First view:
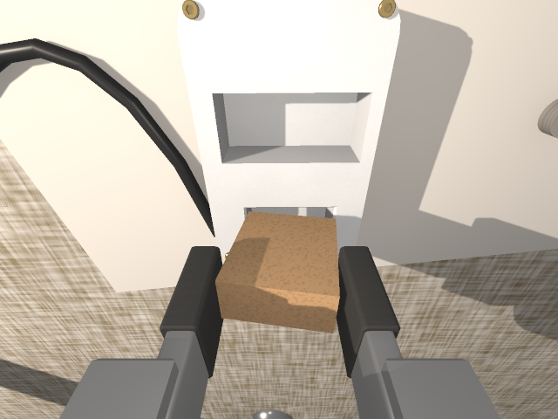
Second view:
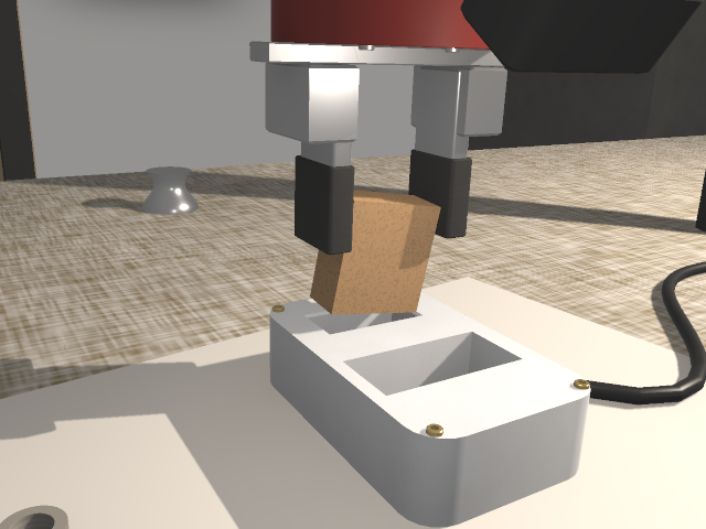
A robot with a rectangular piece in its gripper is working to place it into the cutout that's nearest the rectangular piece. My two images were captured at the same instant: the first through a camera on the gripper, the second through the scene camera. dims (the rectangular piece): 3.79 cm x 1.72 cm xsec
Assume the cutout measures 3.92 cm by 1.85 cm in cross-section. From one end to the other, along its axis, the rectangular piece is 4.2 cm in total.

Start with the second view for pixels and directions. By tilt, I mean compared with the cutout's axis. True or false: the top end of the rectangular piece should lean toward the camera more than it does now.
True
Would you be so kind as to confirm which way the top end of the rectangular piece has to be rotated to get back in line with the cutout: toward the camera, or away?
Toward
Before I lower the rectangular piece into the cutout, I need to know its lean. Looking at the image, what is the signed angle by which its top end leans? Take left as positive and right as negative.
-9°
